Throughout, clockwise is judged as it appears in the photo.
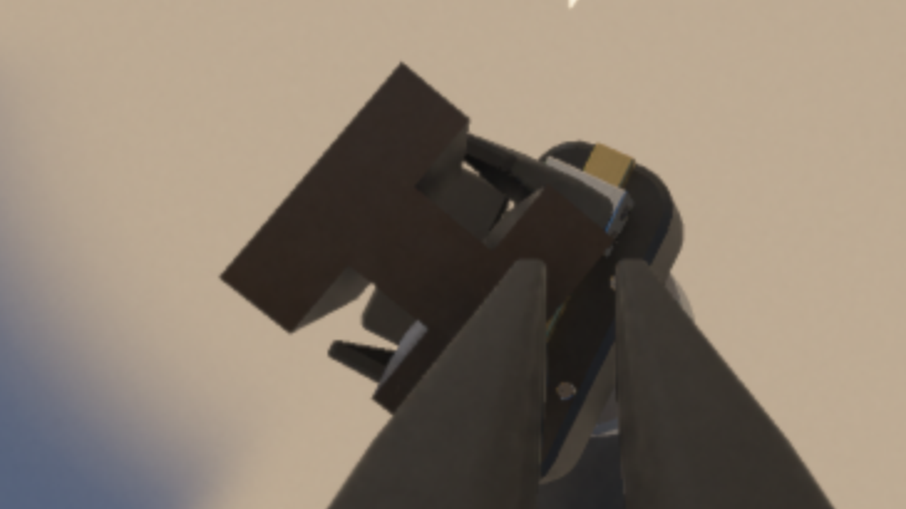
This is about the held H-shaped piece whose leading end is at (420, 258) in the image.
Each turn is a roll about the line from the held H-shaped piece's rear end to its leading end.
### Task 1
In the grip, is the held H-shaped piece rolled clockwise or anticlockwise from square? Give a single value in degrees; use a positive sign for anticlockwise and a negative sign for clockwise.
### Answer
-13
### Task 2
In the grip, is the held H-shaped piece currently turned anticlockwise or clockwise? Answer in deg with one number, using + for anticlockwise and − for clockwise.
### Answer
-13
